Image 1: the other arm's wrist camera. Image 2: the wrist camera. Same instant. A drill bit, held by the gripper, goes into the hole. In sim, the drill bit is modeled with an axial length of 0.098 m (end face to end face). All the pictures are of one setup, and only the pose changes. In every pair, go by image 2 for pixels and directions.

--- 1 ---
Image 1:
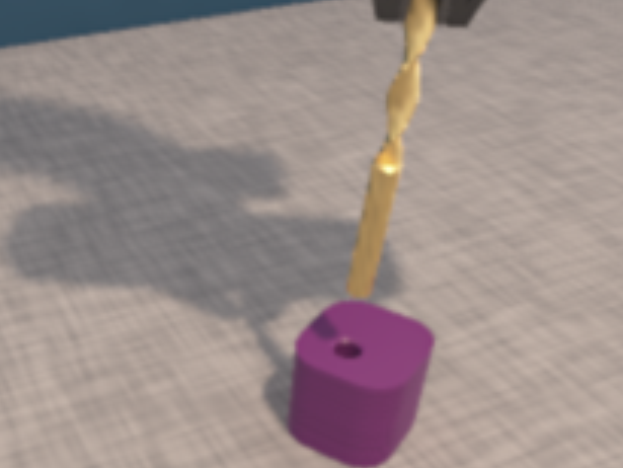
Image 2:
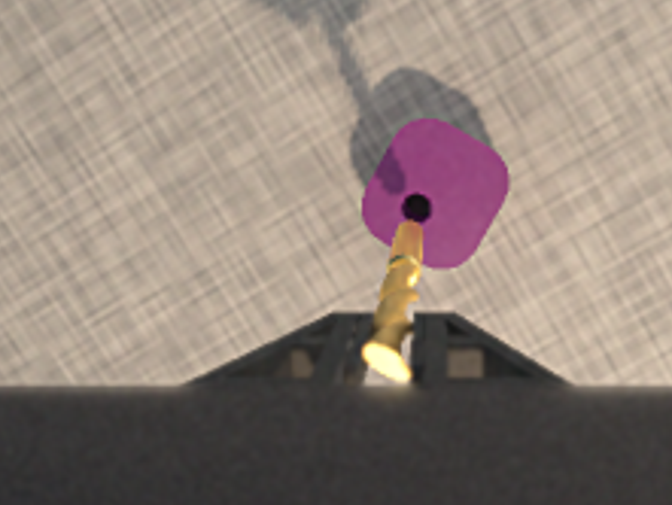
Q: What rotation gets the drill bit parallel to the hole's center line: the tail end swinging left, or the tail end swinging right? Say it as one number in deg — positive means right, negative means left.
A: -2.4
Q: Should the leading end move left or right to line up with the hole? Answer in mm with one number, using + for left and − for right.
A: -0.1
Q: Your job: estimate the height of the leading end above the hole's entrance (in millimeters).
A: 25.7 mm

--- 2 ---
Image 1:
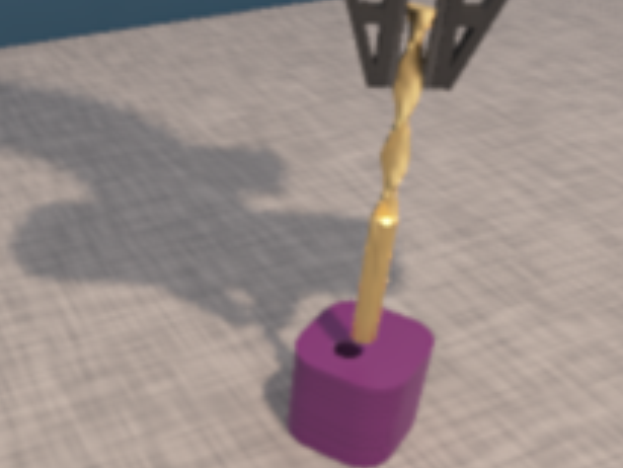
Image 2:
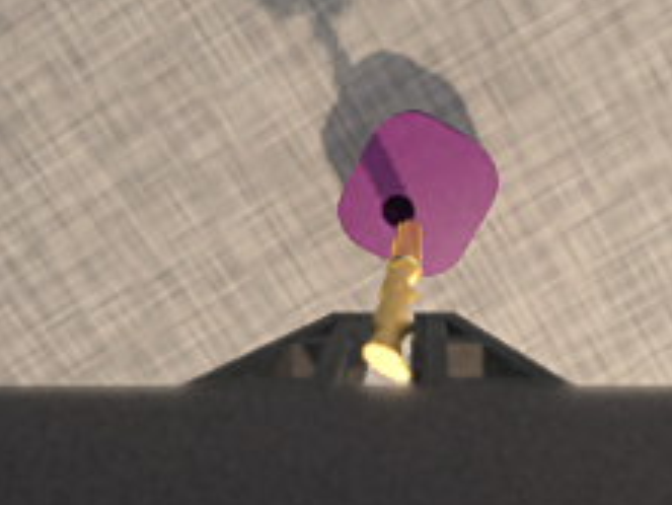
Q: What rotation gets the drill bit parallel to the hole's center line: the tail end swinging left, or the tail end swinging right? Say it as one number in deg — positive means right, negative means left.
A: 0.0
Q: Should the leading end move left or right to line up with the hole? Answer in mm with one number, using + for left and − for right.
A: 3.8
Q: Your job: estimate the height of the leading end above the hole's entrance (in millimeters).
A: 8.5 mm

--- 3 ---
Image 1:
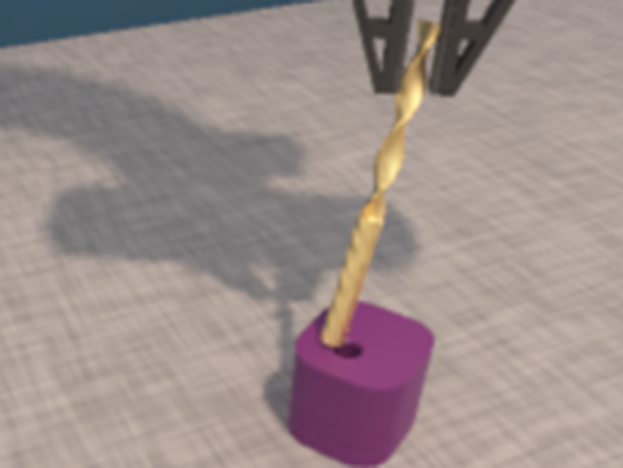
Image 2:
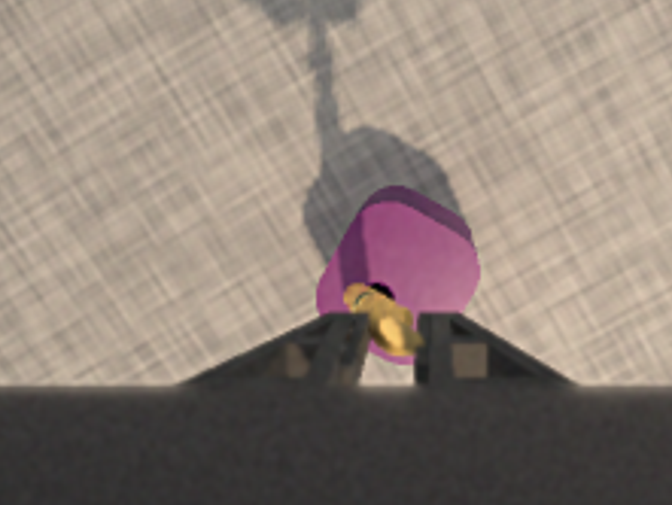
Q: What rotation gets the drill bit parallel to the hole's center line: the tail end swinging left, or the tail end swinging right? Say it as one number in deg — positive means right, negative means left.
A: -5.5
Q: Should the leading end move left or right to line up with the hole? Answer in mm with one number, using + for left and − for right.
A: -5.3
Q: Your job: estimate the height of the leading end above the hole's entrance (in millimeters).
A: 1.0 mm

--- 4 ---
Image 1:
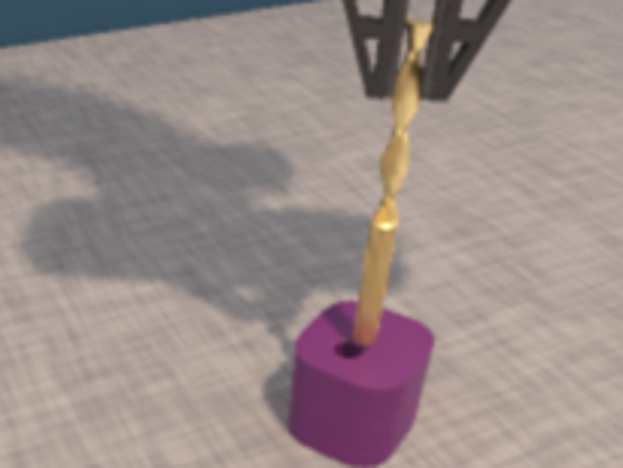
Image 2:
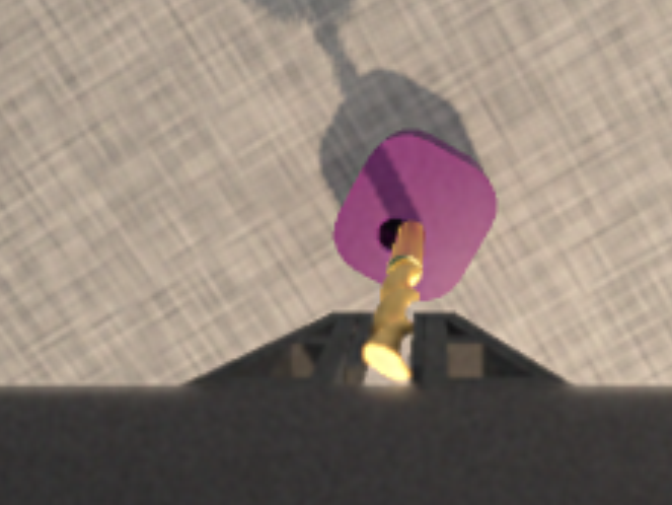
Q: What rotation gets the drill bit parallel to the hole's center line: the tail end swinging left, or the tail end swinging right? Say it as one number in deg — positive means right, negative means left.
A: 0.2
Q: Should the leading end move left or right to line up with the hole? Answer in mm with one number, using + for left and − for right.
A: 5.1
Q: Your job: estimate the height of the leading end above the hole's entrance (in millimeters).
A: 3.3 mm

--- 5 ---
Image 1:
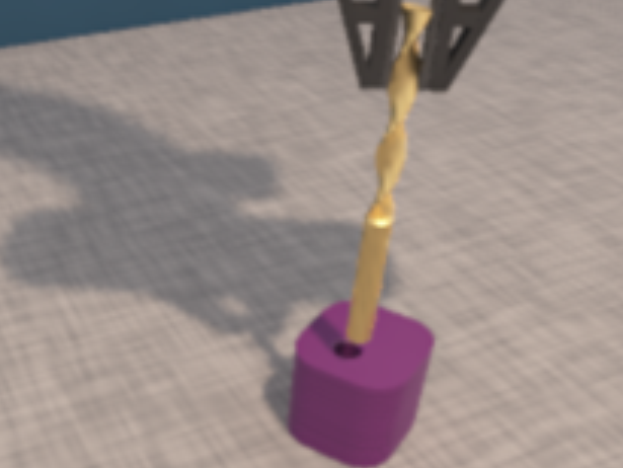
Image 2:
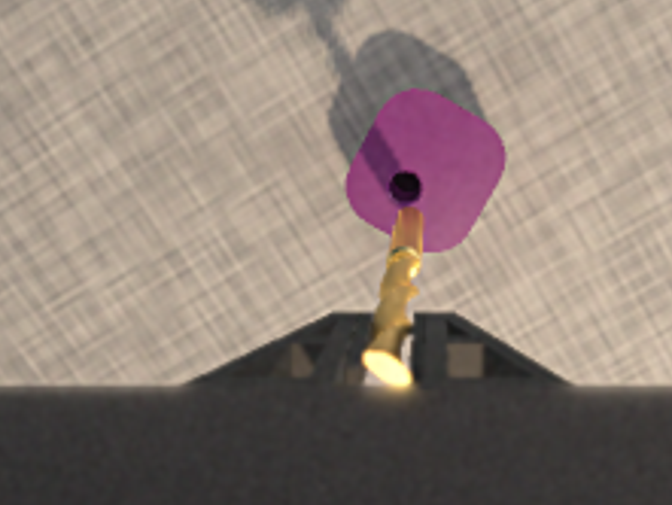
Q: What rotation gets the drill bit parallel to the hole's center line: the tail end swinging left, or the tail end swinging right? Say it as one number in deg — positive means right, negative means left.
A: 0.1
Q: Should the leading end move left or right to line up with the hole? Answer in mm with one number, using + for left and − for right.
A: 1.8
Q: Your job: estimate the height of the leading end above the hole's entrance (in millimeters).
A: 10.6 mm

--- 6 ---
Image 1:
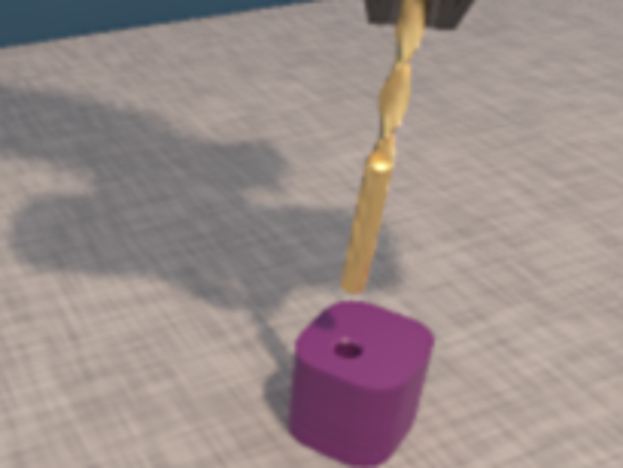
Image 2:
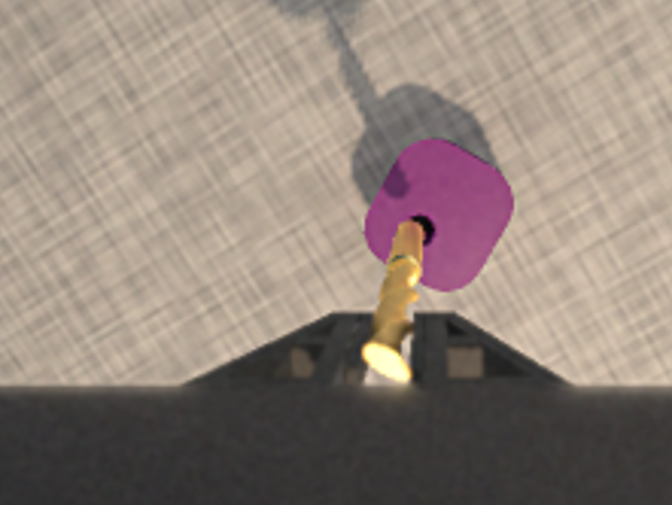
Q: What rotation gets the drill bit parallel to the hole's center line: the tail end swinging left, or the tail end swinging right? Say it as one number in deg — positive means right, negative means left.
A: -2.6
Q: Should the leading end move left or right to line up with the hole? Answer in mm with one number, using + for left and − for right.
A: -1.2
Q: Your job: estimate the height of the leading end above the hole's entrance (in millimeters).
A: 22.4 mm
